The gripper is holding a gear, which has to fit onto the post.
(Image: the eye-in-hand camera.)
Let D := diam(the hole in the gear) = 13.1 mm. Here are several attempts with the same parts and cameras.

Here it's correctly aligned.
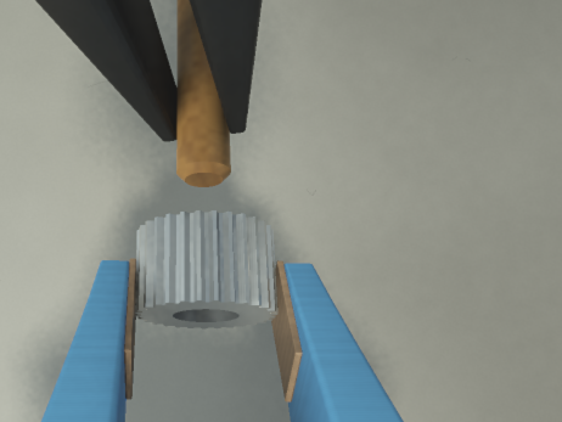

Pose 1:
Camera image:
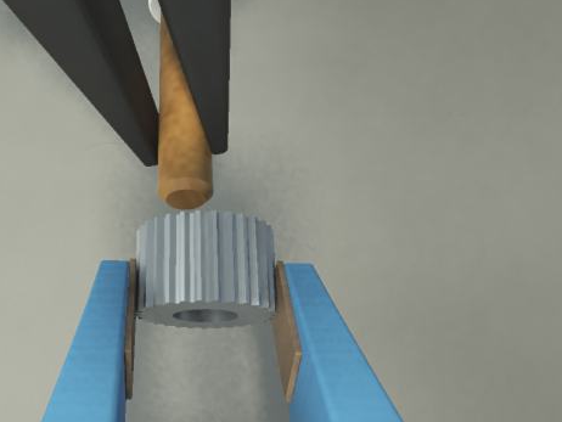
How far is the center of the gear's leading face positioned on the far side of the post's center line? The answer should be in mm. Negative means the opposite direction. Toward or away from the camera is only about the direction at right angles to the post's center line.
3.5
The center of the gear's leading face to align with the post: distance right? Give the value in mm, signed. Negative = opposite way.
-3.8
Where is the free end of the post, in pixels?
x=185, y=199
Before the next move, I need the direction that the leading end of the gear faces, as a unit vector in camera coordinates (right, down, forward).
[0.02, -0.92, 0.38]

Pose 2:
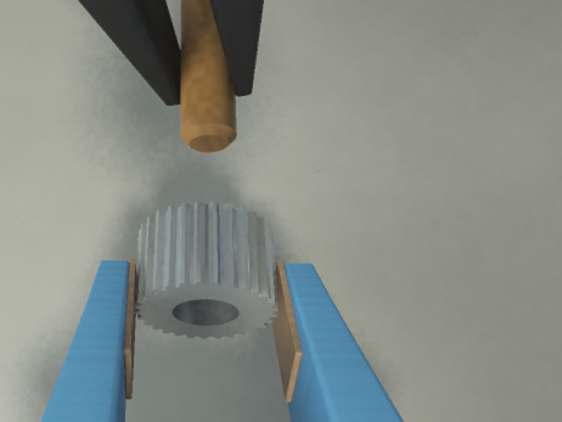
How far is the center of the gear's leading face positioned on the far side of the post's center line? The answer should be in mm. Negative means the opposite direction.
9.0
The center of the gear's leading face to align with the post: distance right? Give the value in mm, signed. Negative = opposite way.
1.1
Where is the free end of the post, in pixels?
x=208, y=144
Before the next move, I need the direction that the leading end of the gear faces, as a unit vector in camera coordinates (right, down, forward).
[0.04, -0.83, 0.56]

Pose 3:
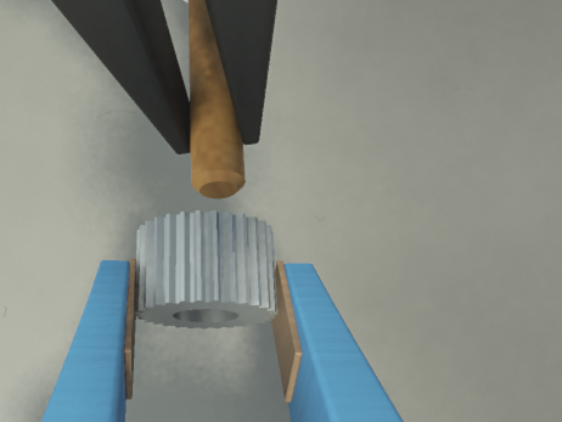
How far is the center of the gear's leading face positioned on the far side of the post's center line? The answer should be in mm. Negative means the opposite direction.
-0.4
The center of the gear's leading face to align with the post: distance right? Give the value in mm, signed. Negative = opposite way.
3.2
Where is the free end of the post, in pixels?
x=218, y=190
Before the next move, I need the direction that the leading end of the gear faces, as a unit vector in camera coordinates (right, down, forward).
[0.02, -0.92, 0.38]

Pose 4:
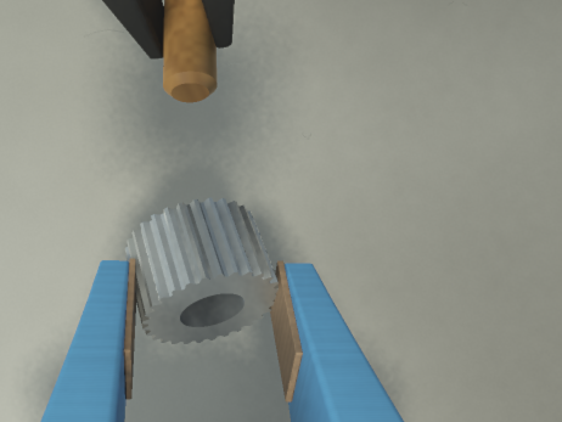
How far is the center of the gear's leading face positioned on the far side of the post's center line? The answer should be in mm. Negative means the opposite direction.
9.4
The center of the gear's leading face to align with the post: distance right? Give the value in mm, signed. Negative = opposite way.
0.2
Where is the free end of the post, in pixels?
x=190, y=93
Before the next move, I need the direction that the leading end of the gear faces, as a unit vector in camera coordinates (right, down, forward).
[-0.22, -0.77, 0.60]

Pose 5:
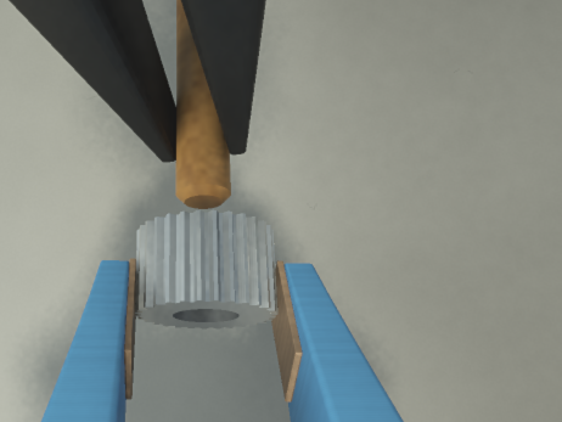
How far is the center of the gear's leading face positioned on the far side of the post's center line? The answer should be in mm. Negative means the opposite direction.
0.1
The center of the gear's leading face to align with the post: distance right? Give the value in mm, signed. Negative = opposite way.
-0.1
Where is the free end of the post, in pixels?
x=203, y=202
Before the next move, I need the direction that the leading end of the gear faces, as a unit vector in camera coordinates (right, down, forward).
[0.02, -0.92, 0.39]

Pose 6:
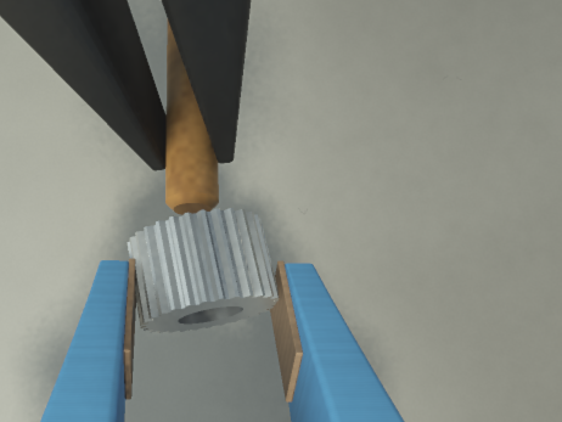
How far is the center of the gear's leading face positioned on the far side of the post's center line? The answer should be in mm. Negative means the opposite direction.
-4.1
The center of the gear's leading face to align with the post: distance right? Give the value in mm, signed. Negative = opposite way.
-0.3
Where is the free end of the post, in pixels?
x=192, y=209
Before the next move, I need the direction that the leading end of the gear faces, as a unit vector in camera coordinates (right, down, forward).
[-0.17, -0.91, 0.38]

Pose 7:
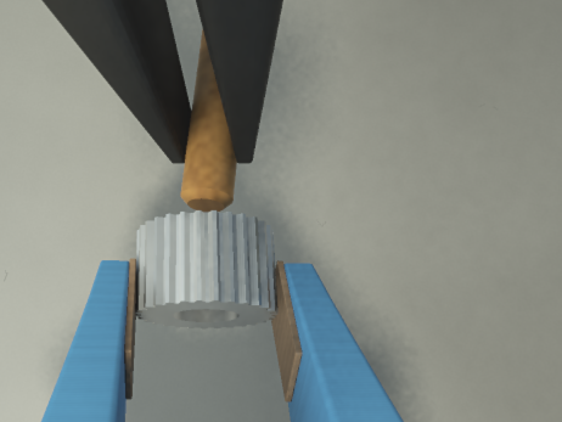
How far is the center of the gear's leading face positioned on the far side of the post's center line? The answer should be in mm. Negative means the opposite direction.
-5.5
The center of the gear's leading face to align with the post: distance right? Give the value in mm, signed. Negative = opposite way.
-0.4
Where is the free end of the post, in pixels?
x=205, y=205
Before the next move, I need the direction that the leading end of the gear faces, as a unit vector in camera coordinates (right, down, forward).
[0.02, -0.92, 0.38]
